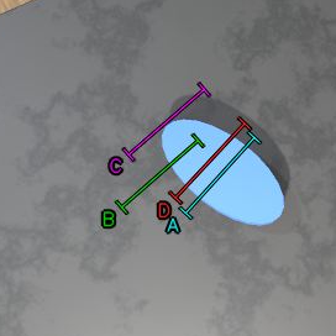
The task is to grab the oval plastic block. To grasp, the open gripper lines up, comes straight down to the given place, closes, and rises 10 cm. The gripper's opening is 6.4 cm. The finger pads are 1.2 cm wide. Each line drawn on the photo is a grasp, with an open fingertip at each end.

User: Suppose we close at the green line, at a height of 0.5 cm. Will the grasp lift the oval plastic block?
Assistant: No
